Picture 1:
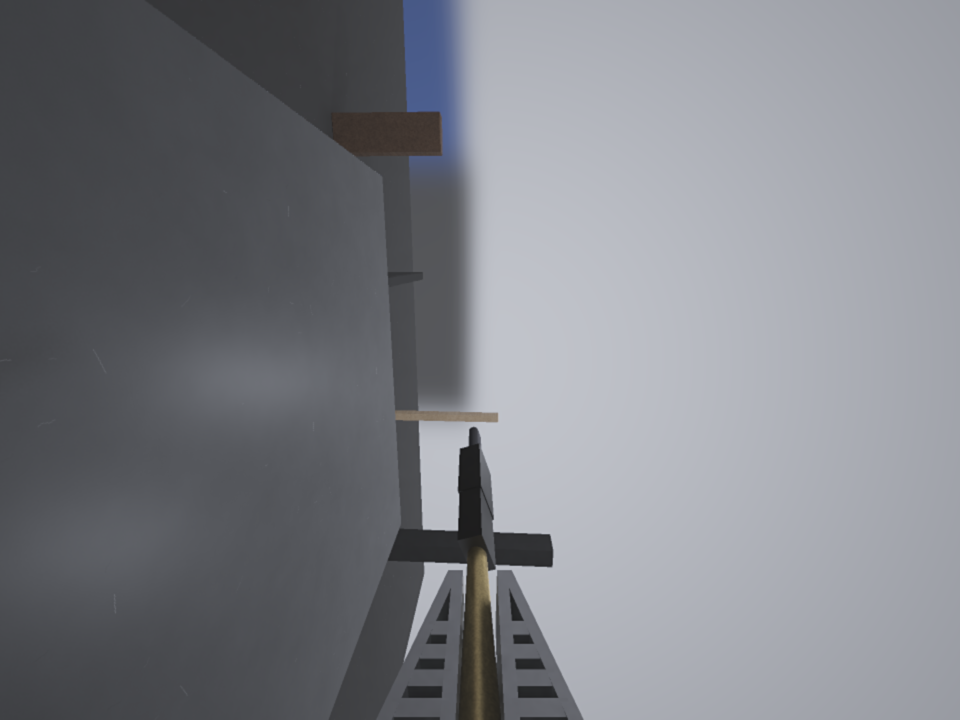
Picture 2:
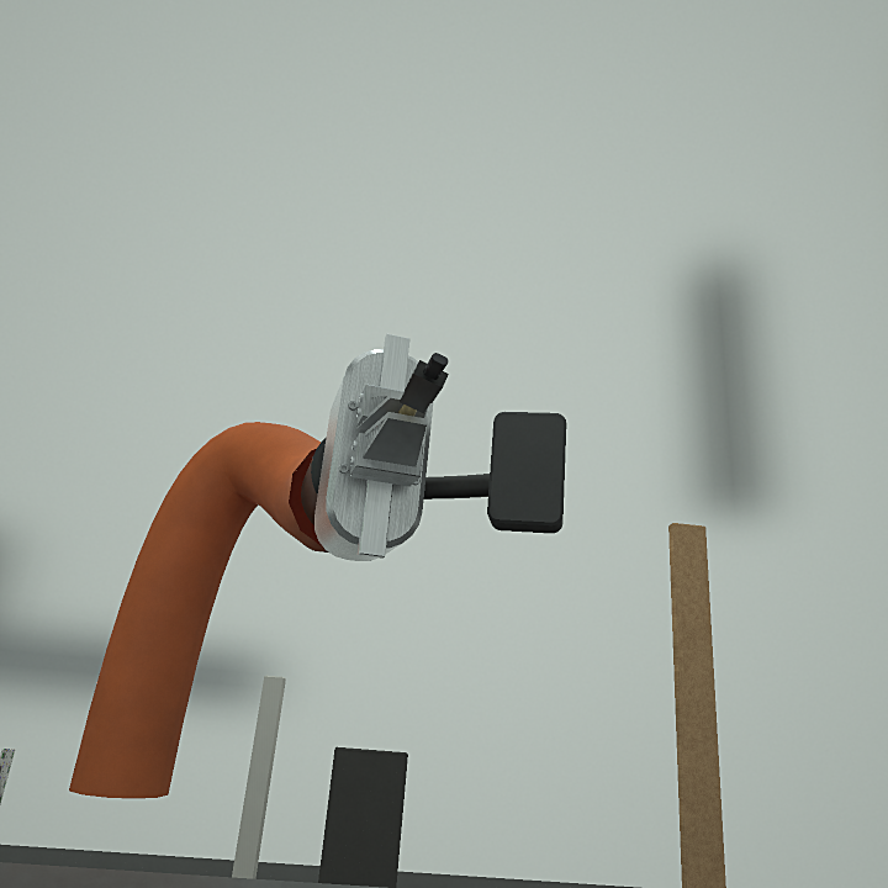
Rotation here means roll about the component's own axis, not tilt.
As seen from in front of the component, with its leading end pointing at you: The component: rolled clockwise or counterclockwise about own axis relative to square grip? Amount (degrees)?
clockwise, 17°
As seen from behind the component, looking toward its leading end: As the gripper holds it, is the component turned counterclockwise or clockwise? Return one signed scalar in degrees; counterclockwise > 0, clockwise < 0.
+17
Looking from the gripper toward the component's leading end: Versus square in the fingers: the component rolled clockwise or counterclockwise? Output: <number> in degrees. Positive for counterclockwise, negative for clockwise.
+17
